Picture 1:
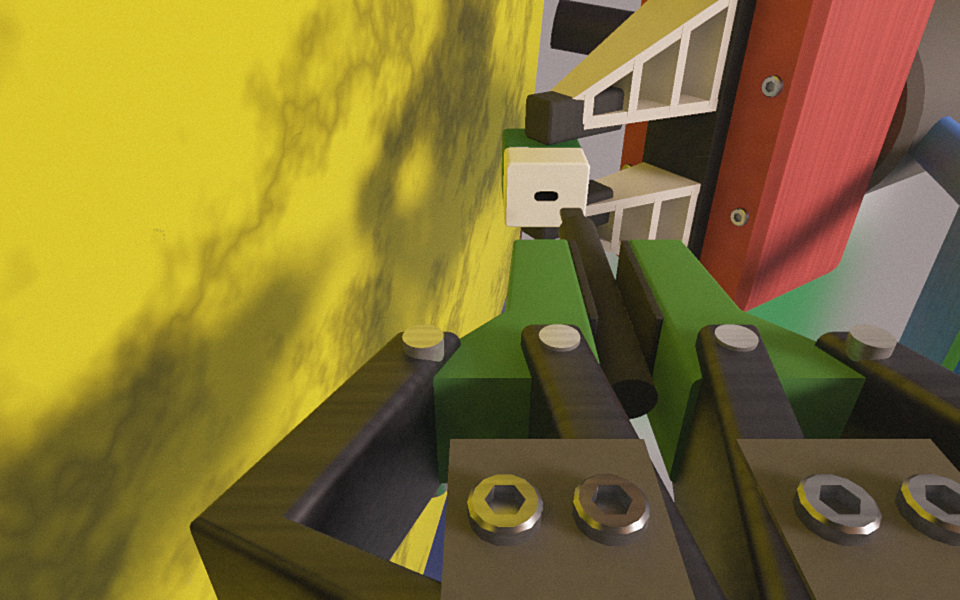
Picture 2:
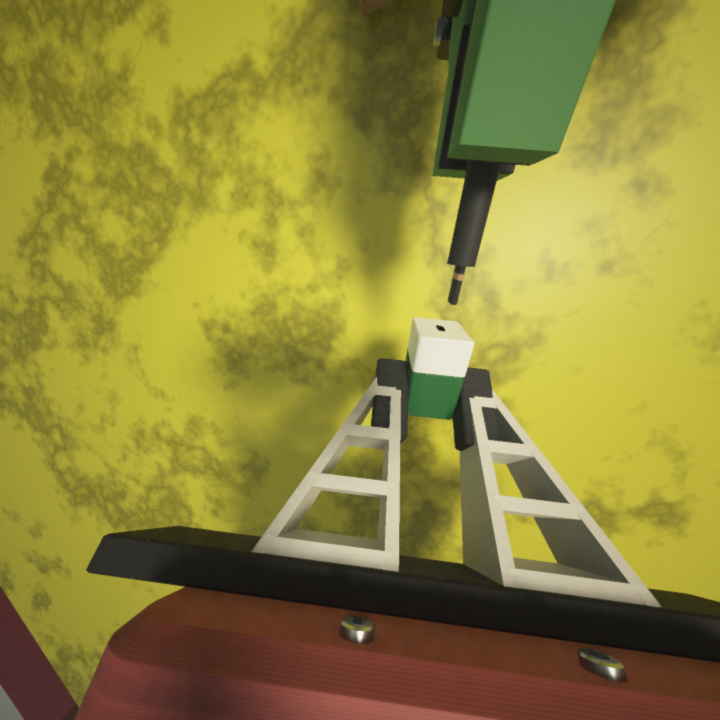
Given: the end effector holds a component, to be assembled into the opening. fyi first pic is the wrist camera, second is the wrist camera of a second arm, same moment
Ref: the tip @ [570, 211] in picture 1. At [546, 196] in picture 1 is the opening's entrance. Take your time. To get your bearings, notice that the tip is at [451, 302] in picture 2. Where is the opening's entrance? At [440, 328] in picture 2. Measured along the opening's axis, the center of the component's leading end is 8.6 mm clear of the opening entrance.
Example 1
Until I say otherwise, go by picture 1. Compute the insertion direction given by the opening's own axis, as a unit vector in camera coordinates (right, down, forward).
[0.00, -0.54, 0.84]

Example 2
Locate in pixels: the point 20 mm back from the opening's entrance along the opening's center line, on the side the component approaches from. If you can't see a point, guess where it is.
[555, 236]

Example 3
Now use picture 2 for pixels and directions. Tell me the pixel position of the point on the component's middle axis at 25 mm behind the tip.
[477, 190]

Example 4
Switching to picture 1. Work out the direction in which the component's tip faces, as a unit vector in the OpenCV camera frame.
[0.00, -0.54, 0.84]

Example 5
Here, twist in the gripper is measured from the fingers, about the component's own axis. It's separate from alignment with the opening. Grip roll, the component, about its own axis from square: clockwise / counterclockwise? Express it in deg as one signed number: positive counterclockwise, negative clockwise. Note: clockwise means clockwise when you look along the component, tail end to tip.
0

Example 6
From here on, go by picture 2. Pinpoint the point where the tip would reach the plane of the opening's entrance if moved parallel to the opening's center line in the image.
[444, 333]

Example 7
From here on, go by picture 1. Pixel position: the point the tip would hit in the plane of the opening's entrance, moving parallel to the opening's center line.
[565, 195]

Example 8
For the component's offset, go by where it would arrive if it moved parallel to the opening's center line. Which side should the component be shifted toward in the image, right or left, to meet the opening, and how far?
Left, 4.1 mm

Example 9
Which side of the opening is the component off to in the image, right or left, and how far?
Right, 4.1 mm

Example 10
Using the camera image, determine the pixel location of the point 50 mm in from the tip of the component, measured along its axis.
[616, 360]

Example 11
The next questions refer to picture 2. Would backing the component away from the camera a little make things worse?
No

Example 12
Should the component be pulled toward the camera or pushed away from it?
pushed
